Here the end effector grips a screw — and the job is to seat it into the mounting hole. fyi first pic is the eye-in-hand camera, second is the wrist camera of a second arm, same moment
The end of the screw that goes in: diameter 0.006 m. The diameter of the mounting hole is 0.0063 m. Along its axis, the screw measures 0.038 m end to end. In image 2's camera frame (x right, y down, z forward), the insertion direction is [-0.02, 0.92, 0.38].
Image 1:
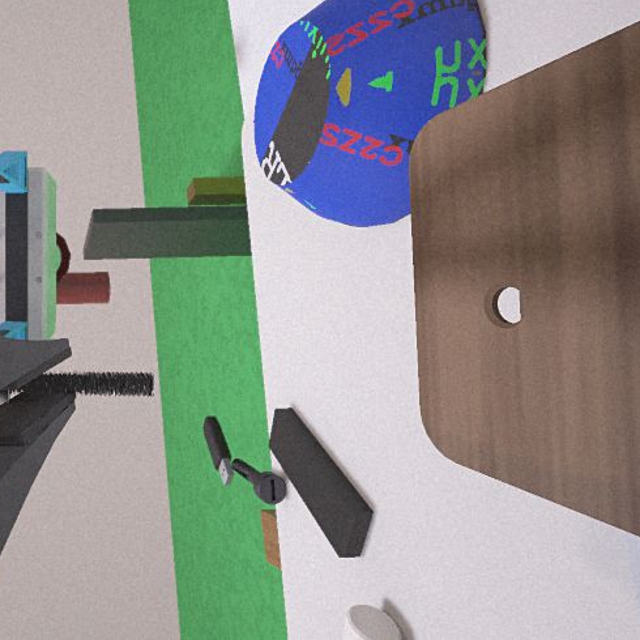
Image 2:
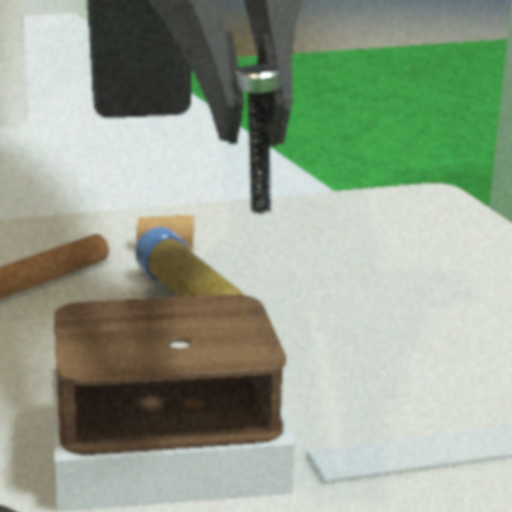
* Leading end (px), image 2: (260, 210)
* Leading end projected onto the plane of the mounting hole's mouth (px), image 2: (255, 391)
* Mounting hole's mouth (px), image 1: (504, 305)
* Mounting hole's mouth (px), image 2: (179, 341)
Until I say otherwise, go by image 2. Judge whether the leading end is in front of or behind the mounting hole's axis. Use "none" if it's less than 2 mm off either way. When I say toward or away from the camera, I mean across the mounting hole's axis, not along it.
In front
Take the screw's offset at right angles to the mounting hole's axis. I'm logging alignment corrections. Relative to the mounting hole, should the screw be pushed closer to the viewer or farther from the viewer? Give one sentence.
It should be pushed farther from the viewer.
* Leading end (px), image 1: (152, 384)
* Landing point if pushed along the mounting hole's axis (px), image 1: (377, 376)
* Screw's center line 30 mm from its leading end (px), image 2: (258, 99)
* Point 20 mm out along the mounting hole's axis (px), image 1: (389, 308)
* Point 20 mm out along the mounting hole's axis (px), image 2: (179, 281)
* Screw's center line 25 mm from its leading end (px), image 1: (45, 382)
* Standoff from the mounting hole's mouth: 54 mm
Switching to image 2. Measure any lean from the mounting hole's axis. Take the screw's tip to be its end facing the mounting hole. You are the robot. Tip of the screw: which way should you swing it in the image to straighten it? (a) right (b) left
b
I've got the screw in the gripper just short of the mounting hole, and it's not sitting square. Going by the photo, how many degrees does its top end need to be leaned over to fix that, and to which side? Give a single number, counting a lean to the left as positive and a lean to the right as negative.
-3°
